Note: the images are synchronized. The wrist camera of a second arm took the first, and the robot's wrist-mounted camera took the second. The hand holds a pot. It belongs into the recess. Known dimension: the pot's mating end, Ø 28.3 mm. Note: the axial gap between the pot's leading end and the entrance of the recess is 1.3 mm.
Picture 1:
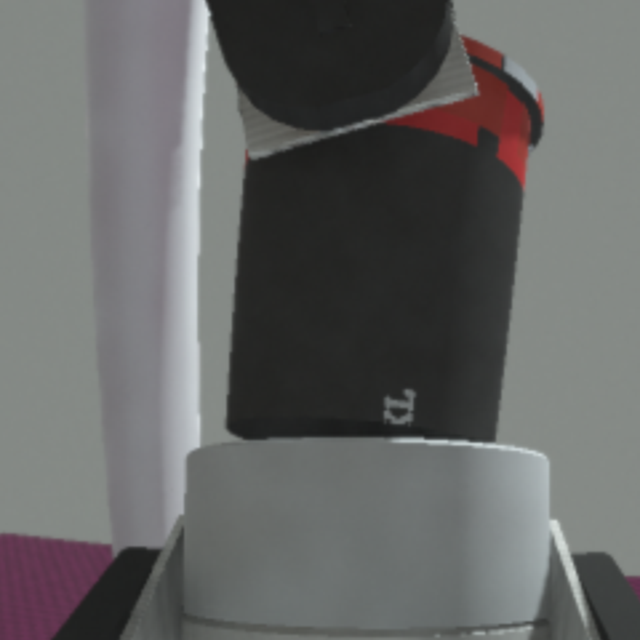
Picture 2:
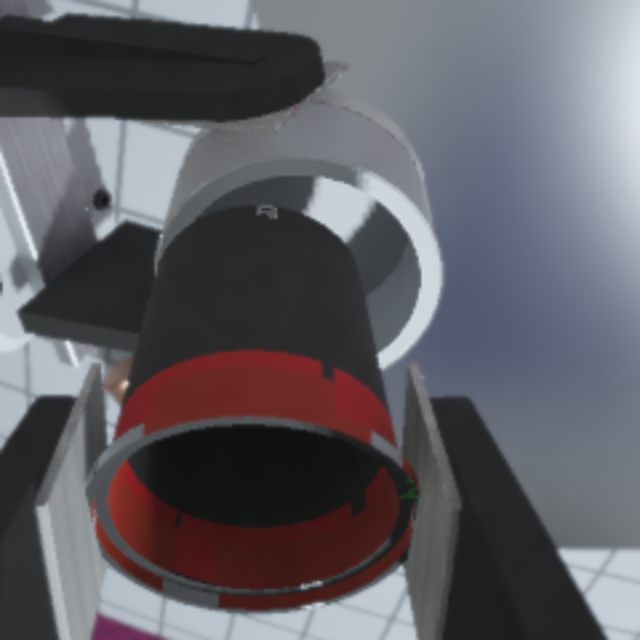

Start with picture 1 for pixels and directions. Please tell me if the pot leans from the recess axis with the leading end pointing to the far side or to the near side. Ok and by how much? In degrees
near side, 1.5°
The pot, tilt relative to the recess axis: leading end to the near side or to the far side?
near side
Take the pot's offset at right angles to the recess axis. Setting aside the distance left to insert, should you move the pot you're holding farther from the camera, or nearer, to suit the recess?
Farther
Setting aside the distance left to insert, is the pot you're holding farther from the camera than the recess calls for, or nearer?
Nearer
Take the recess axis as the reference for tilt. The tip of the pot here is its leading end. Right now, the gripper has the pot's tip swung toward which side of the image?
Left
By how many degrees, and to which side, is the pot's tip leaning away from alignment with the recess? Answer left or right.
4.3 degrees, left
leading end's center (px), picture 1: (359, 443)
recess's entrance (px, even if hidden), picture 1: (367, 460)
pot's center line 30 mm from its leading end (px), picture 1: (384, 182)
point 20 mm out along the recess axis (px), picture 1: (370, 287)
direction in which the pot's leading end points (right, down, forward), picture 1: [-0.08, 0.97, -0.23]
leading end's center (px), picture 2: (258, 290)
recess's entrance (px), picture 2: (297, 284)
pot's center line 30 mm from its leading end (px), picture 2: (254, 458)
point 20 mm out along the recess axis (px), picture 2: (294, 380)
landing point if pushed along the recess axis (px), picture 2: (258, 285)
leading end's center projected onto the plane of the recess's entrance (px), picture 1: (359, 455)
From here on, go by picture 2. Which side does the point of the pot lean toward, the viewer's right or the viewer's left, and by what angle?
The viewer's left, 2.5°
